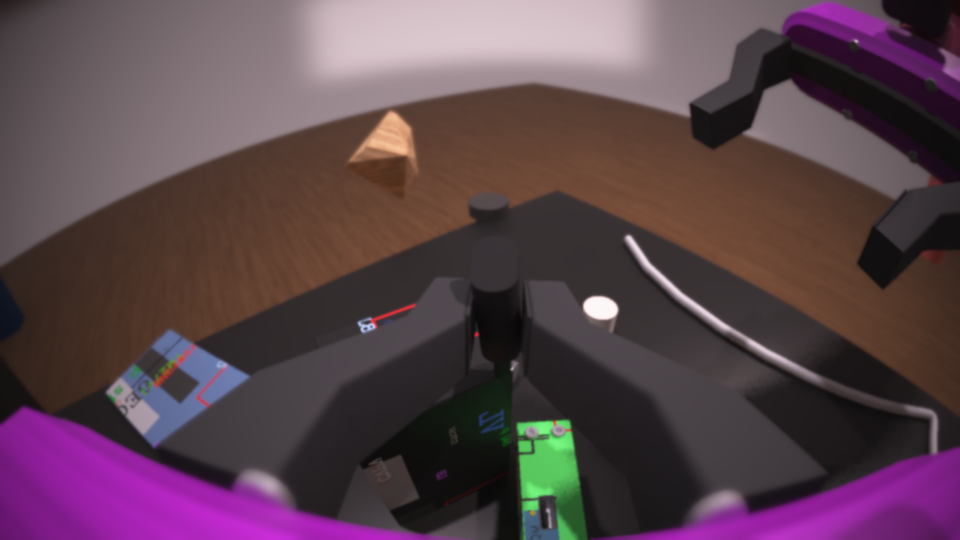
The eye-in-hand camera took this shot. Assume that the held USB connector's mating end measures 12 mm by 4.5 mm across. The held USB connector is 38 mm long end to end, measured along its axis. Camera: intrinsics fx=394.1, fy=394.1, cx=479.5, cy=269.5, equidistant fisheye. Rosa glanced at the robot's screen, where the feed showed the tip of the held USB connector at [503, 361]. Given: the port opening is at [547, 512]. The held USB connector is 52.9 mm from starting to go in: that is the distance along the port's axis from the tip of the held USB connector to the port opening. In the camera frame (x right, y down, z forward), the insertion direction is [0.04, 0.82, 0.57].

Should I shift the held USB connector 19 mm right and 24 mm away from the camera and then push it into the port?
Not yet. That move goes the wrong way. Tilt the held USB connector's back end 2.0 deg right and 7.6 deg away from the camera, pivoting on its lower end. Twist it 3.3 deg counterclockwise, as seen from its back end. Move the held USB connector 19 mm right and 24 mm towards the camera. Then slide it straight in.

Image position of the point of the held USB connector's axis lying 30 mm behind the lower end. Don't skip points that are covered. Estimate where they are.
[497, 286]

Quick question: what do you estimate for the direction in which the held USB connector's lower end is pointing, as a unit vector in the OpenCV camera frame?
[0.10, 0.74, 0.67]

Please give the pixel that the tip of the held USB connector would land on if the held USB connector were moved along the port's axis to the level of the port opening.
[502, 450]

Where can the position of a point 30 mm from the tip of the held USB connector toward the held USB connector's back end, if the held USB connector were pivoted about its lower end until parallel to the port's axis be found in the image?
[503, 275]
